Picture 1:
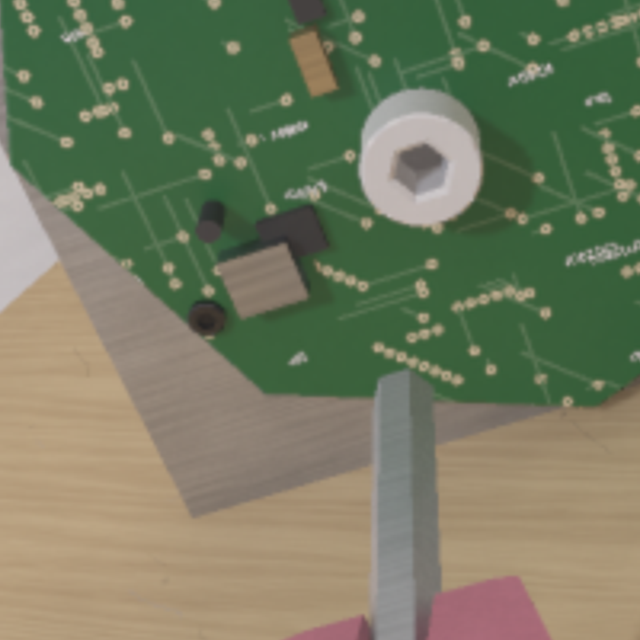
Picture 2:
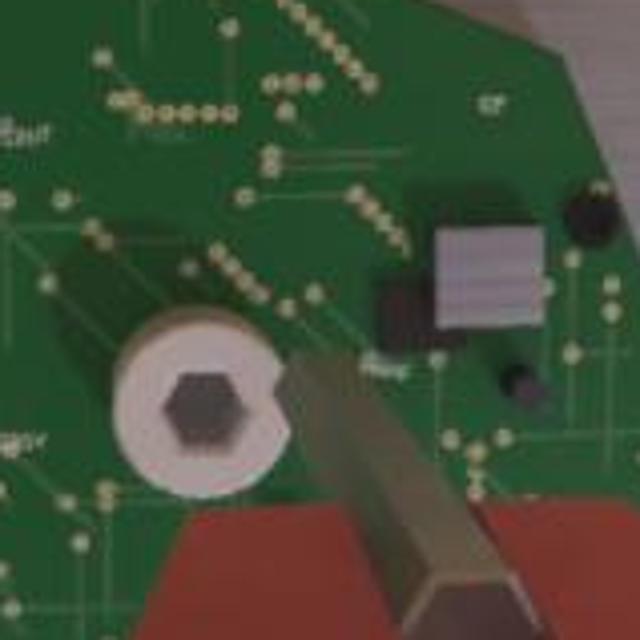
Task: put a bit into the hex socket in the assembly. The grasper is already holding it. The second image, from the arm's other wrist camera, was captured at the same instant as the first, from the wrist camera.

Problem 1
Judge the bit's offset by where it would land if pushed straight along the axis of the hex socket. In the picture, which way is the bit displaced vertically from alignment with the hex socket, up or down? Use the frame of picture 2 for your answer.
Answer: Up
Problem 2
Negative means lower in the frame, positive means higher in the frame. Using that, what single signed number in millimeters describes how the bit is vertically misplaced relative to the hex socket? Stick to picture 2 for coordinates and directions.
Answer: +9.1 mm
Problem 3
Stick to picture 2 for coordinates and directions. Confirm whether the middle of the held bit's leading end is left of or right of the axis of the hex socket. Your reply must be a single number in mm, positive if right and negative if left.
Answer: 5.8
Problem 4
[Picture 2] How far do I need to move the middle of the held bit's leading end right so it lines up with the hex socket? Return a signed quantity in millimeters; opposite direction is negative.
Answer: -5.8
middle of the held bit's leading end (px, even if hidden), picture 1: [403, 392]
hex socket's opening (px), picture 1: [421, 172]
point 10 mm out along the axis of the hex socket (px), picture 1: [423, 204]
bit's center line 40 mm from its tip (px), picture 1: [406, 634]
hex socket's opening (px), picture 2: [203, 410]
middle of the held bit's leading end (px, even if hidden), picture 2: [319, 389]
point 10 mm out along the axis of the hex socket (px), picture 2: [210, 435]
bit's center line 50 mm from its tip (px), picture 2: [444, 594]
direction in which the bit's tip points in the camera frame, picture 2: [0.00, -0.01, 1.00]
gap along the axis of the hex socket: 37.0 mm
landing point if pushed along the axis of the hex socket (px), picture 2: [270, 308]
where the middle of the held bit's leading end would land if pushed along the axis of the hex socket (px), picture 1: [401, 244]
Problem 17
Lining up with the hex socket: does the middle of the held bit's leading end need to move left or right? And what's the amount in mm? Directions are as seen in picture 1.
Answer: right, 2.9 mm
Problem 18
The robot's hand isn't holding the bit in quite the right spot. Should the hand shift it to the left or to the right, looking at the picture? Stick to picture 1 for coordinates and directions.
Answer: It should shift it to the right.
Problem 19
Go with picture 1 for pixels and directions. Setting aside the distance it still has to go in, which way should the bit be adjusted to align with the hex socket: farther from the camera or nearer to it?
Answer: Nearer
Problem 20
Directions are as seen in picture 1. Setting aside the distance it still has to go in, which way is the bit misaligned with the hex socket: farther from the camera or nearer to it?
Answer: Farther
